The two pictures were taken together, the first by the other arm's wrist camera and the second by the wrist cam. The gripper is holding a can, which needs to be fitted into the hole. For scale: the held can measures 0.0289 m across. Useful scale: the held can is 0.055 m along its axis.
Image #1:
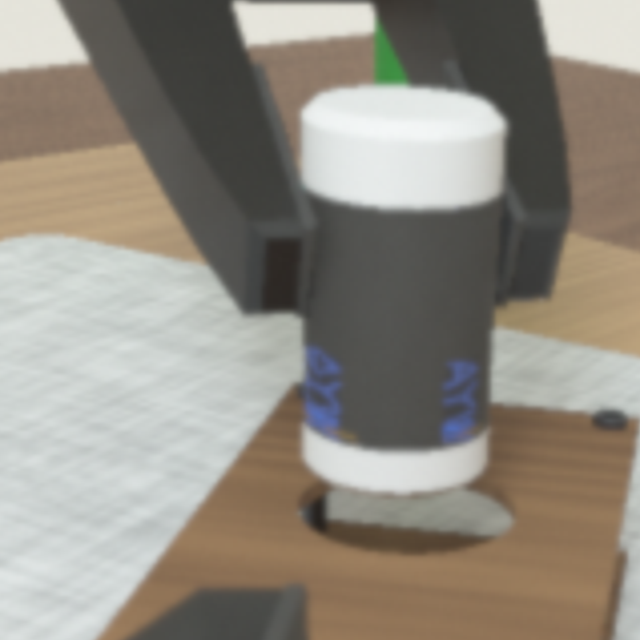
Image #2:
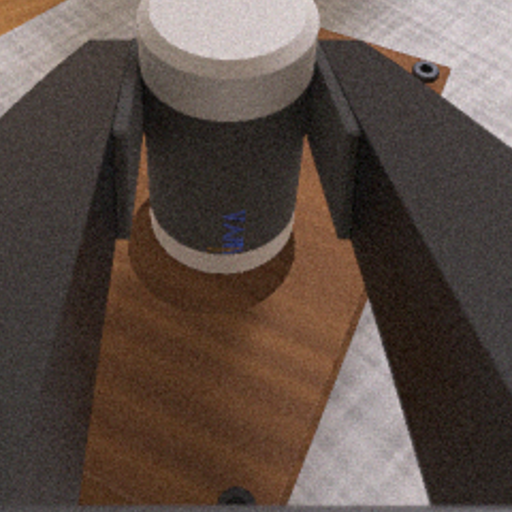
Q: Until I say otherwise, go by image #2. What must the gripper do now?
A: It's lined up and straight, so slide it straight in.
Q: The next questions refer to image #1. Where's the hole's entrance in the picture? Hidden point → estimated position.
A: [406, 507]
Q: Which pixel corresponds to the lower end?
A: [395, 467]
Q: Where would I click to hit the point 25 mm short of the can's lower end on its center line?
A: [399, 313]
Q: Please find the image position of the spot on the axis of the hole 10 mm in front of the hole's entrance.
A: [408, 449]
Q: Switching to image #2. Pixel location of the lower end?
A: [221, 218]
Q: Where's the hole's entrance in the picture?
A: [211, 239]
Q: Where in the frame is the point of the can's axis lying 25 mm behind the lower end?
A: [224, 136]
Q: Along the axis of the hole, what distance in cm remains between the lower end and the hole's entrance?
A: 0.7 cm
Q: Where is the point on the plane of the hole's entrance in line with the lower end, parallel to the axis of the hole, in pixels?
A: [221, 238]
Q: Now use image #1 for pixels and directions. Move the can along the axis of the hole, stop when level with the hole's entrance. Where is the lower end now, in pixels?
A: [394, 508]
